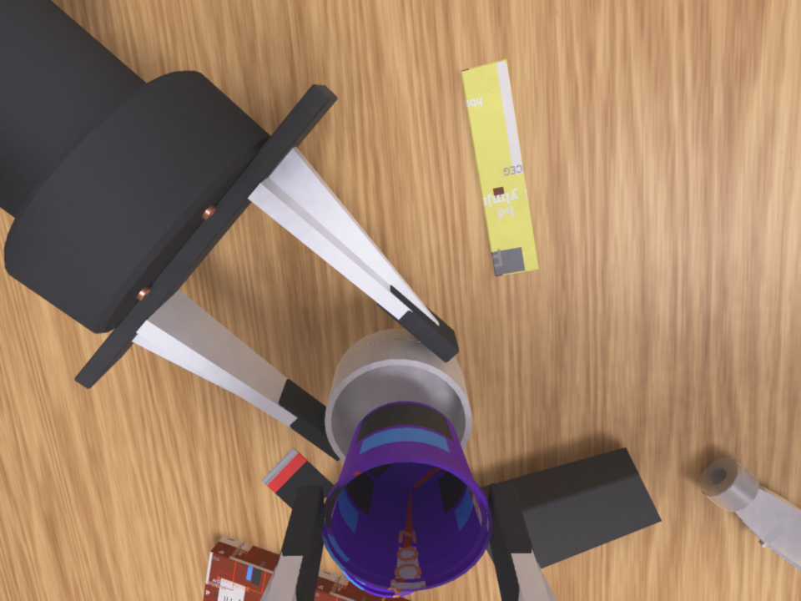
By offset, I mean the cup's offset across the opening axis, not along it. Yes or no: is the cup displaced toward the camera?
No
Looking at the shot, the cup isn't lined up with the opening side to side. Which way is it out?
Right
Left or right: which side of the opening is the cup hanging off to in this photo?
right
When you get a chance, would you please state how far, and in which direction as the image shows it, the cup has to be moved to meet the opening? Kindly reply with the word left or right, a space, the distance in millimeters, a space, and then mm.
left 2 mm
